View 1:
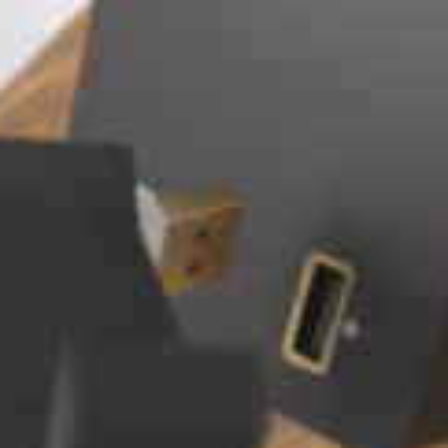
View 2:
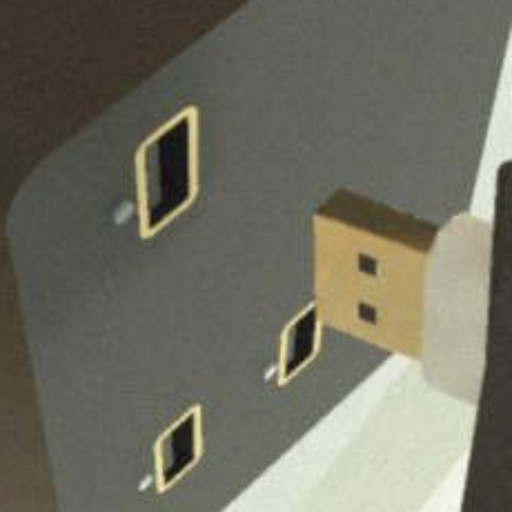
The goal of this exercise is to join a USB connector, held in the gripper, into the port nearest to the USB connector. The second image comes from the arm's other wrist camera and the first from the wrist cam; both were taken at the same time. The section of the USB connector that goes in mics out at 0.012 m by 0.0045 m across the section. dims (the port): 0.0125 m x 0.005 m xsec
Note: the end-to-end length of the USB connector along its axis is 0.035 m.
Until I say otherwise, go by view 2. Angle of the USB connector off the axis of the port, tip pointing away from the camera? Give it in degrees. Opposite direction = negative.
9
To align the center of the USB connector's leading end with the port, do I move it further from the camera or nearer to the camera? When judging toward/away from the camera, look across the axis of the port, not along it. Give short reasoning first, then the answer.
View 2: tip at [326, 254], port at [167, 174]
View 1: tip at [226, 230], port at [317, 313]
Let g be the gap along the axis, d the offset away from view 2's camera, and s the offset downward in view 2
s ≈ -3.7 mm
In view 2 it looks 14.9 mm out along the axis: 0.91 g + 0.41 d + 0.01 s = 14.9
In view 1 it looks -11.5 mm across the axis (down is positive): -1.0 d + 0.05 s = -11.5
Solving: g = 11.3 mm, d = 11.3 mm
Final answer: nearer
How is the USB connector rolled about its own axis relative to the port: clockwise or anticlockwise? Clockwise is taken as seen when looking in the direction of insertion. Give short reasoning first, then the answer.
Across its tip, its midline runs from [325, 198] to [327, 307]
Matched to the port, that would run from [316, 209] to [336, 297]
So it's rolled about 15° clockwise
Final answer: clockwise
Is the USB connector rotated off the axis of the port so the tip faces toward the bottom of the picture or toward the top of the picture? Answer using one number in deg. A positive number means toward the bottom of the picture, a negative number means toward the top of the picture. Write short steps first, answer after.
Tip at [326, 254]
10 mm back along its center line: [423, 292]
If it were straight, that would be at [409, 325]
The difference has a component of 33.3 px toward the top of the picture
At about 11.42 px/mm, that's 33.3 / 11.42 = 2.9 mm
Its rear end leans asin(2.9 / 10) = 17° that way, so its tip points toward the bottom of the picture
Final answer: 17
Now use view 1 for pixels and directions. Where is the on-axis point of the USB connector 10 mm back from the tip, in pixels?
[156, 249]
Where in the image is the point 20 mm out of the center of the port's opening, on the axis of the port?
[211, 328]
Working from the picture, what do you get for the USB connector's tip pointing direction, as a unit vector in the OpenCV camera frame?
[0.90, -0.27, 0.35]
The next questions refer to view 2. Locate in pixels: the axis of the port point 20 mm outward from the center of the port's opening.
[341, 323]
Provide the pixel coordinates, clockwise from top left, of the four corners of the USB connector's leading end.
[311, 211], [340, 186], [340, 295], [313, 320]
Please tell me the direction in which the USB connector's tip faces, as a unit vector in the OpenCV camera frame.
[-0.87, -0.38, 0.31]
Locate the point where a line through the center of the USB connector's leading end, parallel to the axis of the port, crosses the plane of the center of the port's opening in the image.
[234, 176]
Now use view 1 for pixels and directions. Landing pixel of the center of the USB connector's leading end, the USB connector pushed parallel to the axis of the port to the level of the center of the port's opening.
[285, 225]
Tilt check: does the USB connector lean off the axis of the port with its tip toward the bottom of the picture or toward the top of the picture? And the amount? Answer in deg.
up, 8°
